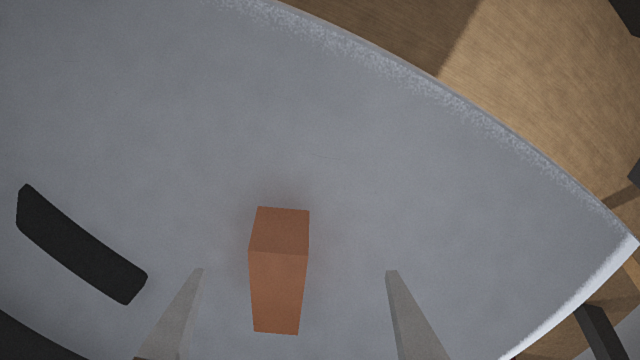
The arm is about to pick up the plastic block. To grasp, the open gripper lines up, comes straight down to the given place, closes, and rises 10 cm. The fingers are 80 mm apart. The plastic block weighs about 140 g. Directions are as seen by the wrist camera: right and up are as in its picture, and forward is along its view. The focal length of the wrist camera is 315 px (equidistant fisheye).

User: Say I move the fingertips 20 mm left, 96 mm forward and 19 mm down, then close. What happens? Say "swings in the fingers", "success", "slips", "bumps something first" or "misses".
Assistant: success
